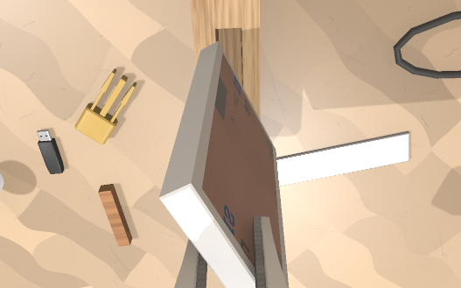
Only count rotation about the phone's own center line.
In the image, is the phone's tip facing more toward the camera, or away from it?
away
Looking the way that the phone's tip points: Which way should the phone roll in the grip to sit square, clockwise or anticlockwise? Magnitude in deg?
clockwise, 28 degrees
